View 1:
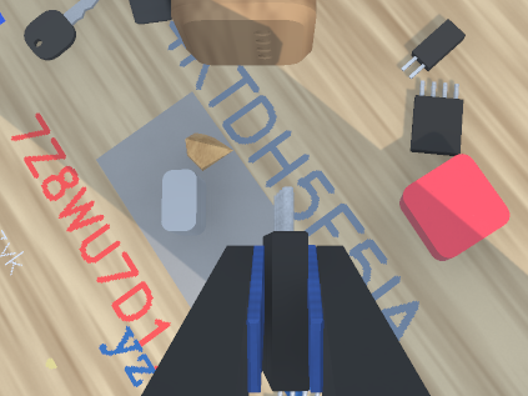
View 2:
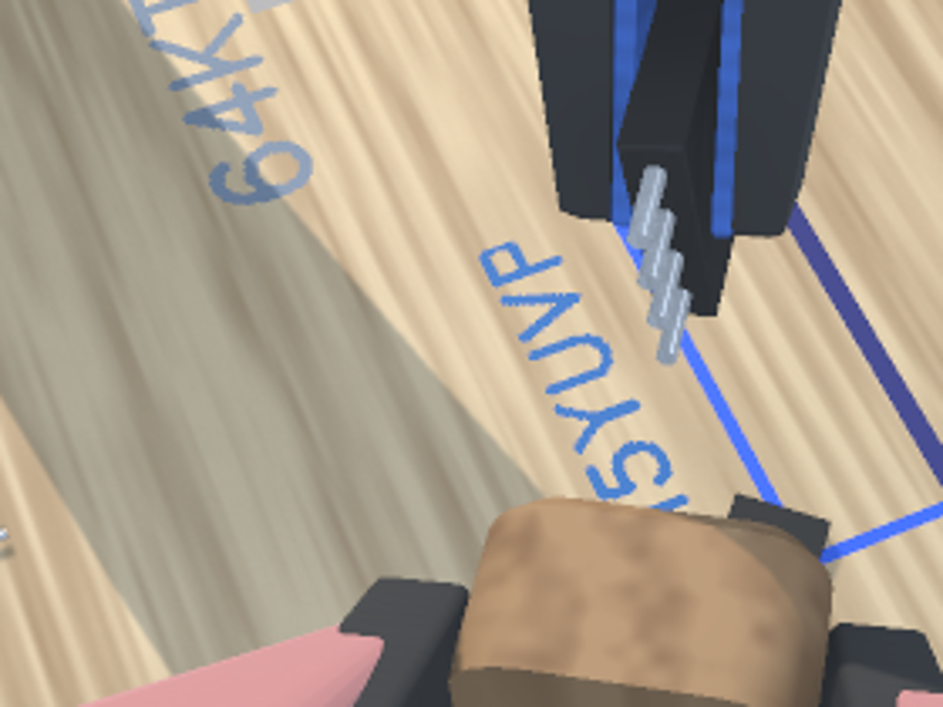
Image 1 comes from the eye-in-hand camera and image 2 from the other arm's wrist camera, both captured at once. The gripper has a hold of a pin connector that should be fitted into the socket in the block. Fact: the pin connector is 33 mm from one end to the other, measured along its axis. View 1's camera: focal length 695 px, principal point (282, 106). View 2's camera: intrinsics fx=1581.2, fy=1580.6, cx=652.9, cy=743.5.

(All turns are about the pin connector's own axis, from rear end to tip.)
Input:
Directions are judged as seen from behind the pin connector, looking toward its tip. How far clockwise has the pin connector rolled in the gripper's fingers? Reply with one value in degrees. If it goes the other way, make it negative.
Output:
6
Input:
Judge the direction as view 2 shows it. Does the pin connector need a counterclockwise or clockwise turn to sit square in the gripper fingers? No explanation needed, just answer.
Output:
clockwise
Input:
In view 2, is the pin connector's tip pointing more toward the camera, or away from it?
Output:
toward
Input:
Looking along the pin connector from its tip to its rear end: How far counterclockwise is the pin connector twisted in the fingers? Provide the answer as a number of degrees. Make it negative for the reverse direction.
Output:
6
